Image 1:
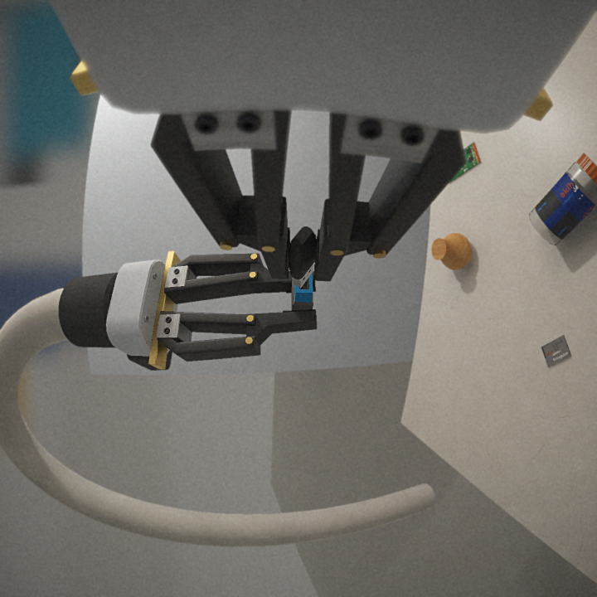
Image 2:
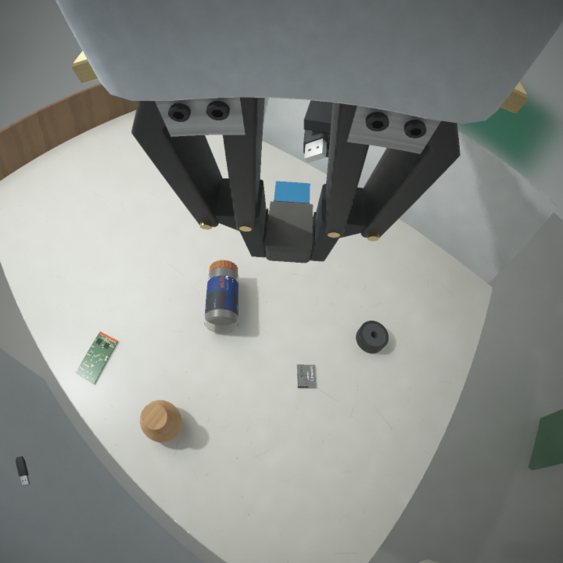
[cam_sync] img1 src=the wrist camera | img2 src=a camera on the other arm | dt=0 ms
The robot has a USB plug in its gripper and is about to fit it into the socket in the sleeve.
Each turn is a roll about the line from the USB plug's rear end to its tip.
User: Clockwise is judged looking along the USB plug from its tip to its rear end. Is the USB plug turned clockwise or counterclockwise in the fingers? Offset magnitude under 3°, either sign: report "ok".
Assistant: Counterclockwise
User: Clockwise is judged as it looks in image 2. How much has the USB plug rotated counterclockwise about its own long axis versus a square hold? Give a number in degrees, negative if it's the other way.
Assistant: 31.7
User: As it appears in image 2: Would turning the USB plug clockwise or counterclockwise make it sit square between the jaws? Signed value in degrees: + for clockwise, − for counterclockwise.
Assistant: 31.7
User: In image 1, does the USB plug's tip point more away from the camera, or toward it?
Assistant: Away
